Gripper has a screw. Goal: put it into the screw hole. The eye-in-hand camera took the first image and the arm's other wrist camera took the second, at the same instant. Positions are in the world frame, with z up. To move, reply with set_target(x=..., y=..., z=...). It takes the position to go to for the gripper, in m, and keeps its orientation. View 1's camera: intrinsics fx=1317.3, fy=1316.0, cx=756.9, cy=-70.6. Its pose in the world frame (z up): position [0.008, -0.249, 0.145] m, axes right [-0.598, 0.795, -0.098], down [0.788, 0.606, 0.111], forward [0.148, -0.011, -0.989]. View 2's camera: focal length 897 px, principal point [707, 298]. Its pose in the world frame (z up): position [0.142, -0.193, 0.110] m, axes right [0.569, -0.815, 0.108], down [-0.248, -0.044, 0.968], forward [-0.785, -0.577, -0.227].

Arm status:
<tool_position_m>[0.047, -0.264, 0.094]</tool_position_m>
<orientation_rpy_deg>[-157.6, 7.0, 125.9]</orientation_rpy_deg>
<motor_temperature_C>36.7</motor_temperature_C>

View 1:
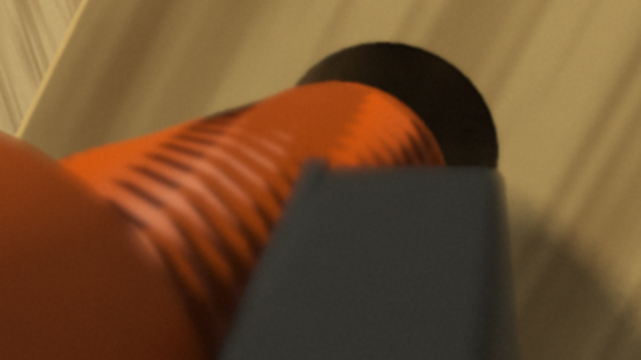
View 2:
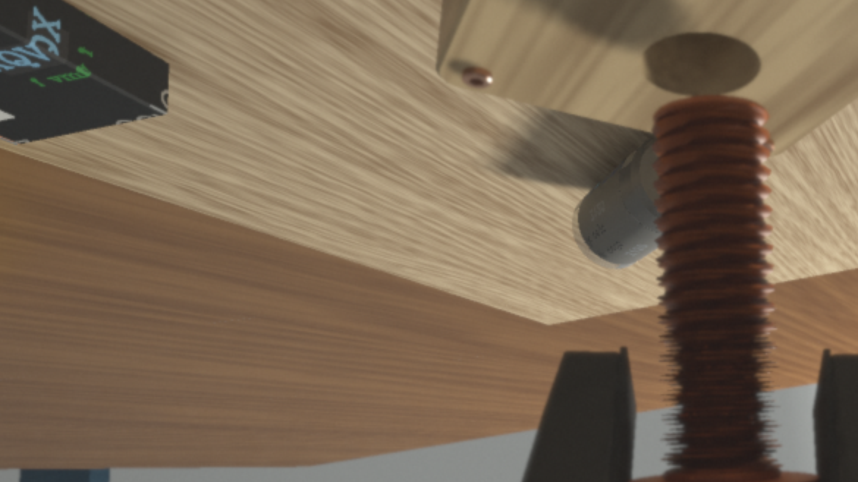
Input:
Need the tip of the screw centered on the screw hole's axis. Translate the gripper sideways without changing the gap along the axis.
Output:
set_target(x=0.046, y=-0.263, z=0.094)
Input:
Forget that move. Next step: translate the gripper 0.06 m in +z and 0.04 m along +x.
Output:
set_target(x=0.087, y=-0.264, z=0.154)
